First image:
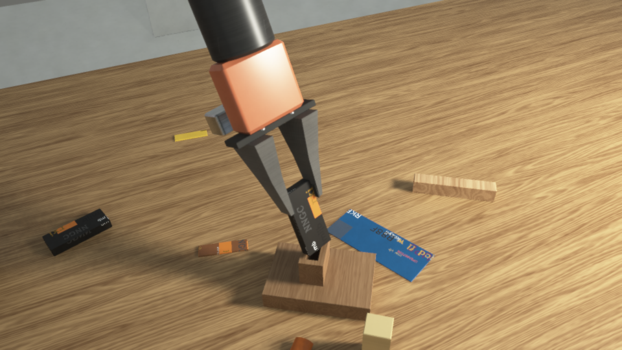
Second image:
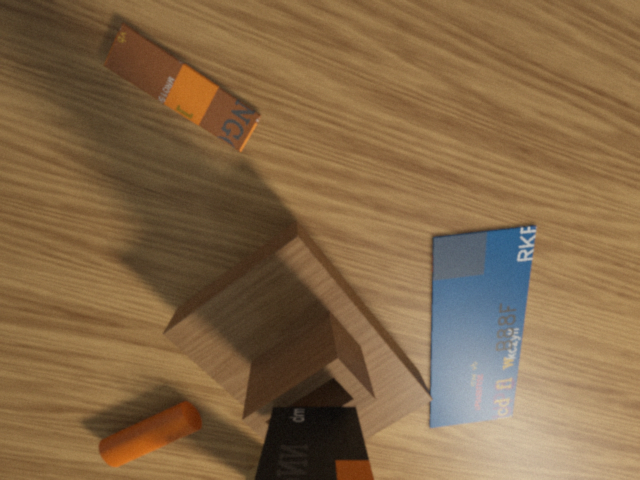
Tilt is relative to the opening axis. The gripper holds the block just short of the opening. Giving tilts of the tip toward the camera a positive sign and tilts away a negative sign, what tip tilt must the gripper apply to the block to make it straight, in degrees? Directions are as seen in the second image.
+21°
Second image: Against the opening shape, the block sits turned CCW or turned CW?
CW
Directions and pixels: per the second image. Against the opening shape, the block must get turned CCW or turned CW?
CCW
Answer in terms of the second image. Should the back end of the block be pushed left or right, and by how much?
Right, 2°
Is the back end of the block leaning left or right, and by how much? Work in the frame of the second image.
Left, 2°
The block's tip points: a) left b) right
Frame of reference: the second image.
b
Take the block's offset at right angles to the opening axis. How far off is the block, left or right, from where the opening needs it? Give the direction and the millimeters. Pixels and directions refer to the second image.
1.7 mm right
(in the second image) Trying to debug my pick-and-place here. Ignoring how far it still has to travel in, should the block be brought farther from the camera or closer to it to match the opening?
Closer
